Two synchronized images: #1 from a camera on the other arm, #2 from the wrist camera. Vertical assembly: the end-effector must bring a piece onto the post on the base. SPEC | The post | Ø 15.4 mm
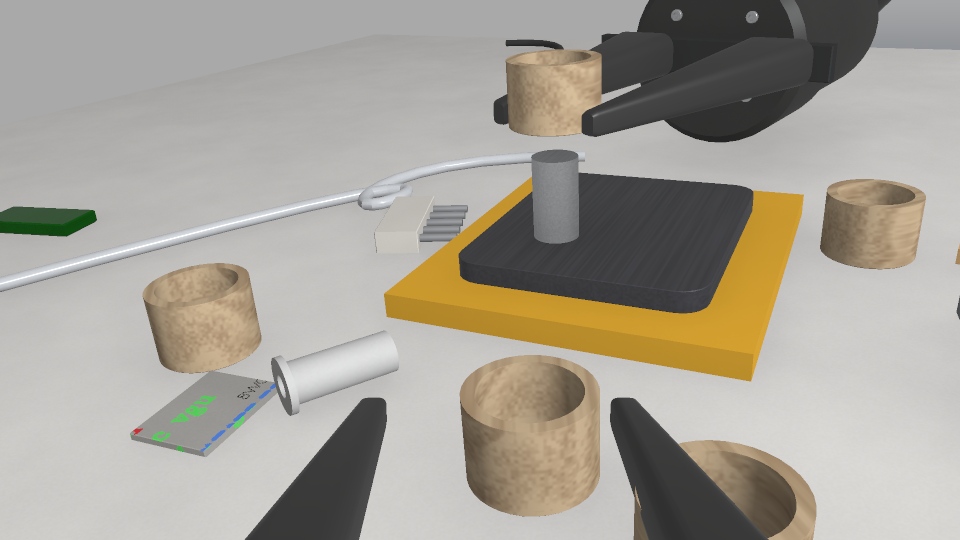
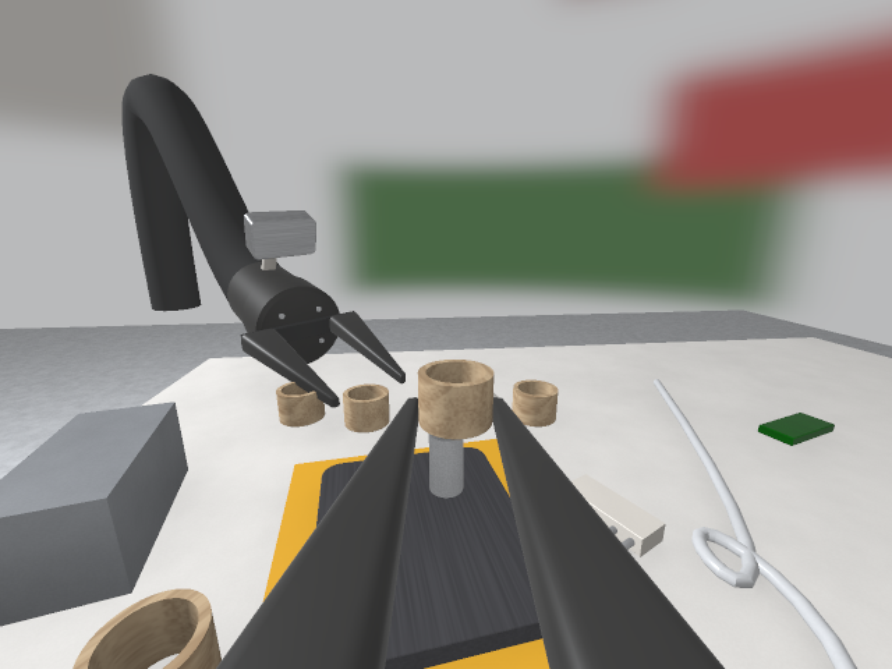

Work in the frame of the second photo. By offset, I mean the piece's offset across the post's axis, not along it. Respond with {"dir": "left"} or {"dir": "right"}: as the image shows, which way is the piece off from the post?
{"dir": "right"}
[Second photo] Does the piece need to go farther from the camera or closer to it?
Farther from the camera, by 6 mm.
